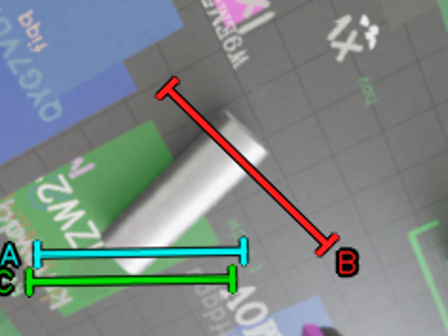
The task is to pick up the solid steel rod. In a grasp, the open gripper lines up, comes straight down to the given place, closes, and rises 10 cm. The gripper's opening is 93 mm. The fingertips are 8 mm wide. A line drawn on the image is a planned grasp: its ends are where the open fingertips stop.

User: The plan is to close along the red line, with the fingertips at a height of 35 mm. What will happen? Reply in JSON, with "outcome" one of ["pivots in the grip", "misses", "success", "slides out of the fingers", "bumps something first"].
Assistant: {"outcome": "misses"}
